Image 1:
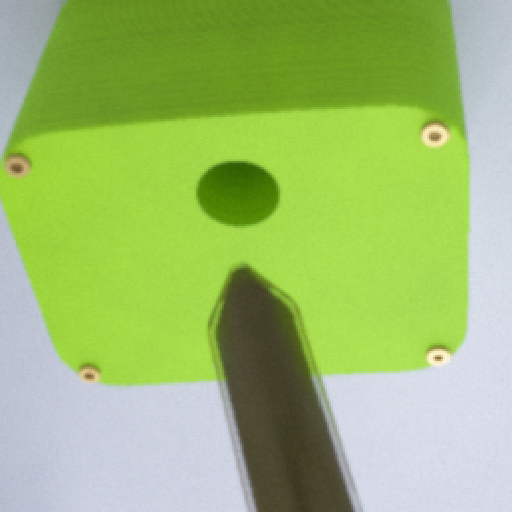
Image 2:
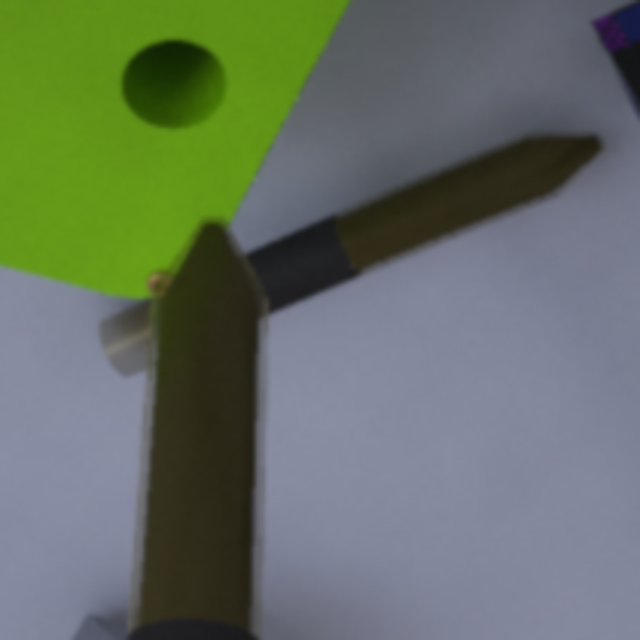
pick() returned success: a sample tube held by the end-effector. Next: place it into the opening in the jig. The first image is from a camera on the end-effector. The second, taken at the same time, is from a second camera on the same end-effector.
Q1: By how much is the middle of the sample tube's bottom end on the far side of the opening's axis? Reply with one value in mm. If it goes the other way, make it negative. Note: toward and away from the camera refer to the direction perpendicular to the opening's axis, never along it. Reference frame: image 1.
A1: -6.4
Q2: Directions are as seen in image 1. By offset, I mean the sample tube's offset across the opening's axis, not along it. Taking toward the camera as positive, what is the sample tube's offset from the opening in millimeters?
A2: 6.4 mm
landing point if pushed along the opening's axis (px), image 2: (206, 116)
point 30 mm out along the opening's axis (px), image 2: (177, 213)
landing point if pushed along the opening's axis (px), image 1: (251, 165)
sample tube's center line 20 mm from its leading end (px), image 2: (207, 362)
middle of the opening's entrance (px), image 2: (174, 85)
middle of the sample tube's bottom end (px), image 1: (239, 271)
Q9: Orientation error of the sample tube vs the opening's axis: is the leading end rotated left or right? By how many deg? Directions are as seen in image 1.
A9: 13° left
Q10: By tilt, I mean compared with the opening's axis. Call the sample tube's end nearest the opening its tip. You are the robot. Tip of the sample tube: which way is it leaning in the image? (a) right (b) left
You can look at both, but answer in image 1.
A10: b
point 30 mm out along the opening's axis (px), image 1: (222, 323)
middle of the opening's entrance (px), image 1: (237, 194)
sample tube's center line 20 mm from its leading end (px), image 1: (265, 366)
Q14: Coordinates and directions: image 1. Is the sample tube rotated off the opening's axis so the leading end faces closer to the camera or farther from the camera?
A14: farther
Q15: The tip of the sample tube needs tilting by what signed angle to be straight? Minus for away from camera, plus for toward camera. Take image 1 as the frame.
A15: +5°
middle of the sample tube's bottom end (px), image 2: (213, 224)
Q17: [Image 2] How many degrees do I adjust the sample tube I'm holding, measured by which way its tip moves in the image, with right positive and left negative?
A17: -4°
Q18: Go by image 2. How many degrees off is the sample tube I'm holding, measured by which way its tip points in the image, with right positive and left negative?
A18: 4°
